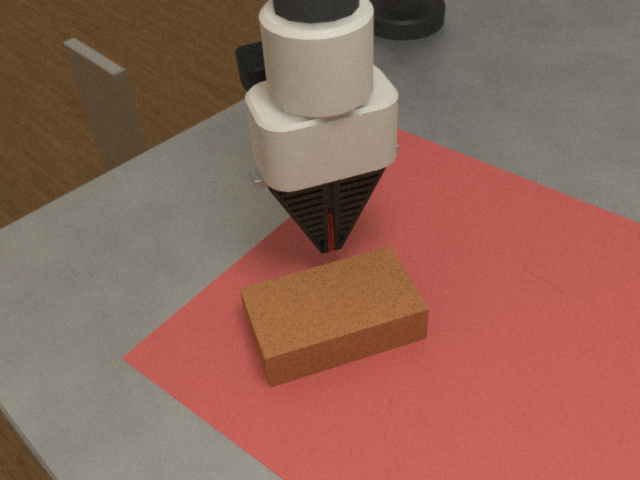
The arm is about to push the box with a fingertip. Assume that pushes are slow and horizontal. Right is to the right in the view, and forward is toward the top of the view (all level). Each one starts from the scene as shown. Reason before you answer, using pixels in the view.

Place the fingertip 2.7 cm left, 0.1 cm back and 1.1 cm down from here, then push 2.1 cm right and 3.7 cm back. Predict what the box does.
Center of mass: (332, 313)
Path: (292, 261) to (322, 300)
Looking along the push, its line passes 0.1 cm left of the center of mass.
That leaves almost no lever to turn it.
Answer: It slides along with almost no turn.

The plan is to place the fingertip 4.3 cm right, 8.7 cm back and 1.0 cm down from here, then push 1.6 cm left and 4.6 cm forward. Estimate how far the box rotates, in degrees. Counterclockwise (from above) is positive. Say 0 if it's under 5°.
Center of mass: (332, 313)
Path: (404, 357) to (373, 301)
Looking along the push, its line passes 2.9 cm right of the center of mass.
Pushing on the right turns it counterclockwise.
Answer: 25
